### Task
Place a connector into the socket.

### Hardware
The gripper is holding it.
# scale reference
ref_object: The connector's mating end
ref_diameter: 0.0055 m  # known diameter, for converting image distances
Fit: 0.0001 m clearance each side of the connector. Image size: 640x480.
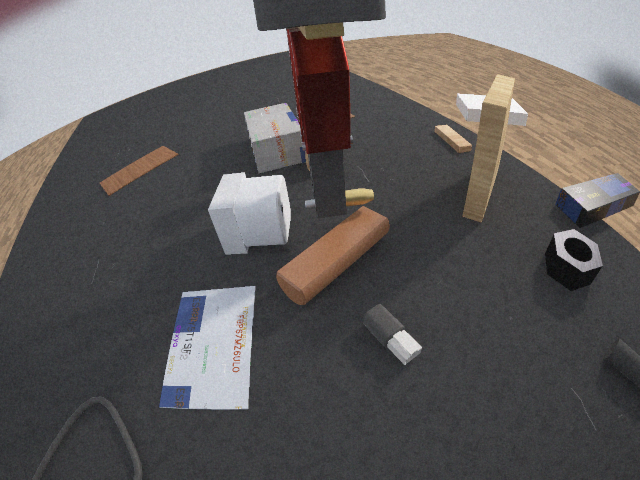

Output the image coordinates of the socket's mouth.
(282, 208)
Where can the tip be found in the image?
(305, 204)
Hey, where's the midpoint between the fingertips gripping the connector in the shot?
(329, 204)
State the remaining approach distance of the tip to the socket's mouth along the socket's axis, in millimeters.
16.6 mm
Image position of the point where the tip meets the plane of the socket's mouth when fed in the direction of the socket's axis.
(281, 206)
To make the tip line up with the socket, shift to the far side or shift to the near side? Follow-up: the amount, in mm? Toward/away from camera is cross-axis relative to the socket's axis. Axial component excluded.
Unclear from this view: probably between 5.0 mm to the near side and 11.0 mm to the far side. A closer look or another angle would help.
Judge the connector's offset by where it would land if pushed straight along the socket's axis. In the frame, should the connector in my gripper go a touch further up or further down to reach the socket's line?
down
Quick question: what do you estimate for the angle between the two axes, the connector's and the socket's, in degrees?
8 deg
